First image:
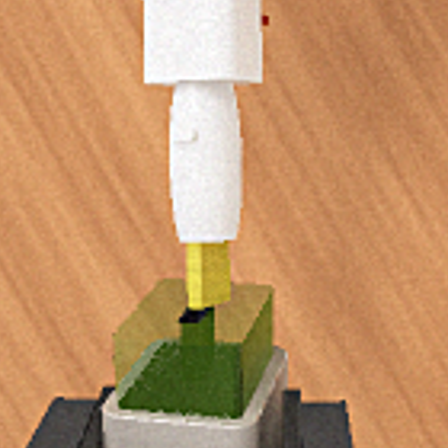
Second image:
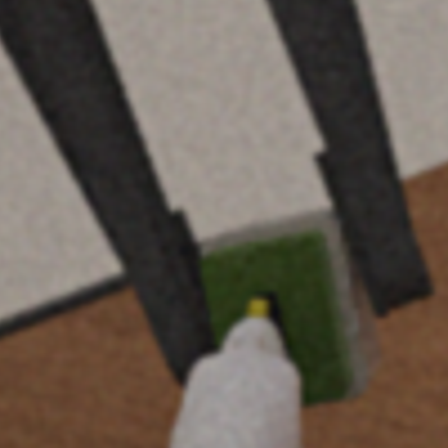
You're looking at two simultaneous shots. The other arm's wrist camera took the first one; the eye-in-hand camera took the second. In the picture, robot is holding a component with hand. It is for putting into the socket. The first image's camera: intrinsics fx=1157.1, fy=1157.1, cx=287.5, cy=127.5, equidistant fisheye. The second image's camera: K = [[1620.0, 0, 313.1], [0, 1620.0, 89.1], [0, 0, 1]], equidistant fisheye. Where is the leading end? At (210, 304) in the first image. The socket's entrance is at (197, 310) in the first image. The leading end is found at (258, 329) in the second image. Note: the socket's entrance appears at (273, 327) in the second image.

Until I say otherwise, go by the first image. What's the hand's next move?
Swing the component's tail end 13° towards the camera, pivoting on its leading end. Roll it 12° counterclockwise, as seen from its tail end. Move the component 1.3 mm left. Then slide it straight in.
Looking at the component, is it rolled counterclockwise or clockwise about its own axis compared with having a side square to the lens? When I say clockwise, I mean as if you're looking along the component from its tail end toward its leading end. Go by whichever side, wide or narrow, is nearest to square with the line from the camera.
clockwise
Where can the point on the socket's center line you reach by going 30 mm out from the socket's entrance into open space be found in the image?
(190, 10)
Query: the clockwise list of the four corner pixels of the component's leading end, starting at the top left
(188, 308), (217, 299), (231, 300), (202, 308)
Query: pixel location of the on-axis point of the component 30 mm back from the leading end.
(202, 3)
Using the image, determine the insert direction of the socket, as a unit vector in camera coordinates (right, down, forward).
[0.00, 0.98, 0.20]
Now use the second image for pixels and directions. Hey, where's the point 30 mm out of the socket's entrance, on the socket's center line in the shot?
(219, 373)
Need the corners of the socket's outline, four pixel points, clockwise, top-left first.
(258, 296), (275, 293), (288, 357), (271, 360)
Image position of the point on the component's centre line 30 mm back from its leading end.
(239, 442)
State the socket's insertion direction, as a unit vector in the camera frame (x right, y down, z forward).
[0.13, 0.01, 0.99]
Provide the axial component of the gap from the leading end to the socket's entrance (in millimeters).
0.8 mm
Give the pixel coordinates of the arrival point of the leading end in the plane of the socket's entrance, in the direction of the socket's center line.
(260, 328)
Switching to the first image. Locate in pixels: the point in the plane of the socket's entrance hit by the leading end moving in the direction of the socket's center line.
(210, 311)
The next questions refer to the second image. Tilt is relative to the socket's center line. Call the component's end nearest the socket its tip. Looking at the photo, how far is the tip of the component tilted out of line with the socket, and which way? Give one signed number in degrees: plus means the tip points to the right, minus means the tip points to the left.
-6°
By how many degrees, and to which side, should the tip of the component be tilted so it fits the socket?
6° to the right
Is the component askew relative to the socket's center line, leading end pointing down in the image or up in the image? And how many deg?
up, 11°
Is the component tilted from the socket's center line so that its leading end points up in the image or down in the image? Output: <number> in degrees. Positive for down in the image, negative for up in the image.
-11
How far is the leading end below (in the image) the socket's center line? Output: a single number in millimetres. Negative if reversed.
0.1
